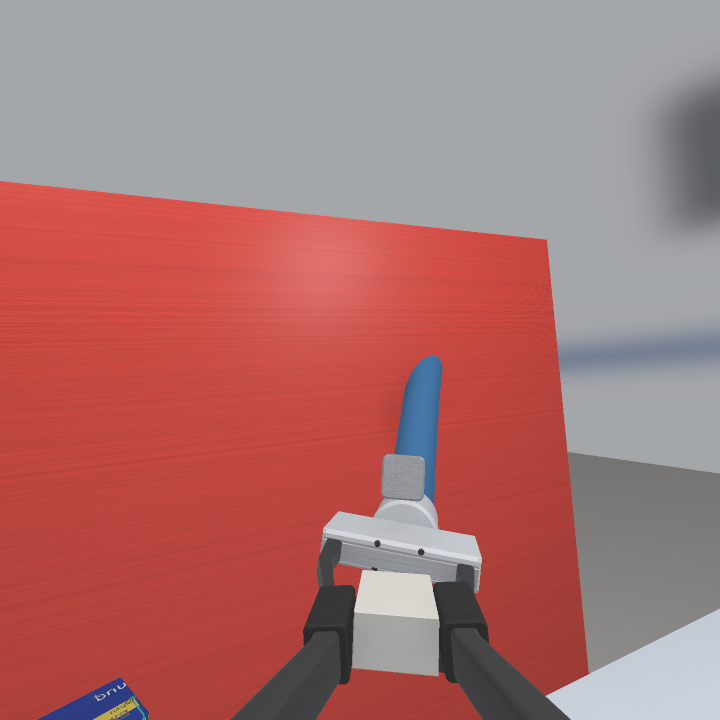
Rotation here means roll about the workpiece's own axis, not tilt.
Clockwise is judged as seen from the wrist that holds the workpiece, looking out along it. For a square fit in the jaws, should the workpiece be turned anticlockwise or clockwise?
anticlockwise
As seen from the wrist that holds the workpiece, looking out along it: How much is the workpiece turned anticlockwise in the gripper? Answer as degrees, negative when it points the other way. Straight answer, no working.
-6.0
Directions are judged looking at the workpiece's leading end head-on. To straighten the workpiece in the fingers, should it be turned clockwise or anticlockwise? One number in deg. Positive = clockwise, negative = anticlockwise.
6.0
